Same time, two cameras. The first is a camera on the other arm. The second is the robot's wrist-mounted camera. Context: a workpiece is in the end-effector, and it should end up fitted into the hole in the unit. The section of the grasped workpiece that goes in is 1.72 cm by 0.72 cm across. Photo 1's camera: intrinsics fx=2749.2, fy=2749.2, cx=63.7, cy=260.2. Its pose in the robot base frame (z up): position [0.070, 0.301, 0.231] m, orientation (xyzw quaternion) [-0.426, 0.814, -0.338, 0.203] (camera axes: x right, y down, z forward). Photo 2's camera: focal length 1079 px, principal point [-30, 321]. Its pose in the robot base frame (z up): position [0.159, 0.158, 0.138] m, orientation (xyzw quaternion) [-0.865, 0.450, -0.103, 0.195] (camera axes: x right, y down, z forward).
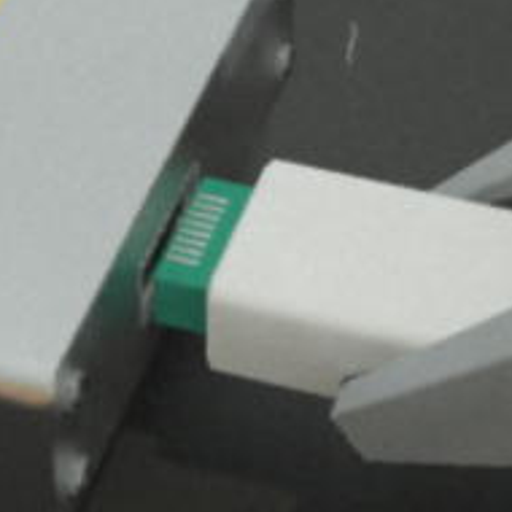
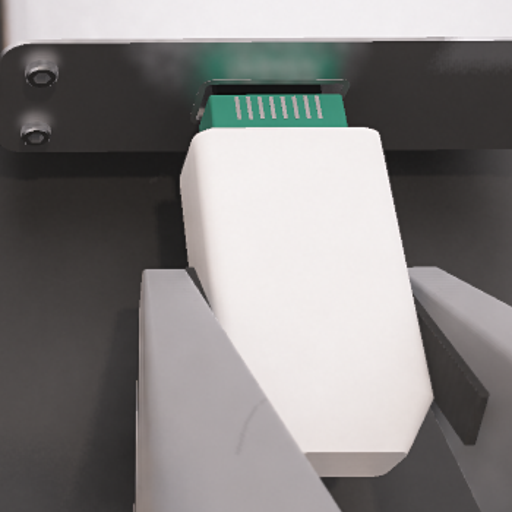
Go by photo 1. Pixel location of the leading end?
[178, 248]
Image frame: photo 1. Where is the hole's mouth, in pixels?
[169, 244]
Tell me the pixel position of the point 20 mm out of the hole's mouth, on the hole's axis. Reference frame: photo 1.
[343, 284]
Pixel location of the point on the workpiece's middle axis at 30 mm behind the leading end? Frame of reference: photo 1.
[442, 308]
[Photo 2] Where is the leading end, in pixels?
[268, 110]
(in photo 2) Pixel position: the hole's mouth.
[268, 102]
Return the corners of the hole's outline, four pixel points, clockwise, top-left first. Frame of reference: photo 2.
[206, 84], [344, 83], [326, 119], [195, 120]
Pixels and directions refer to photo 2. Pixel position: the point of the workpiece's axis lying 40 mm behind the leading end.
[312, 393]
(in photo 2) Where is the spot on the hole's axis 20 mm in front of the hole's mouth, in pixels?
[288, 234]
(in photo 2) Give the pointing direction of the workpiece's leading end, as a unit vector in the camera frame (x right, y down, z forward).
[-0.01, -0.90, 0.43]
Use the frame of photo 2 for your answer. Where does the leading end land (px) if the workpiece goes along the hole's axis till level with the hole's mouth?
[267, 103]
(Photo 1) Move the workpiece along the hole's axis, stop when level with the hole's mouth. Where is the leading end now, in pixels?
[169, 246]
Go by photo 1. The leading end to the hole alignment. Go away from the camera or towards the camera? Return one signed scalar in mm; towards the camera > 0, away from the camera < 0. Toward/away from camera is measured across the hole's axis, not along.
0.2
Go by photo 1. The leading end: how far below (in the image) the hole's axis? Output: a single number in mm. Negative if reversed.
0.2
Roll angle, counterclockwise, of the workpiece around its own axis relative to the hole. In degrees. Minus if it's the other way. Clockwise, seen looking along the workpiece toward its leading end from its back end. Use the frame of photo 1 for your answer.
0
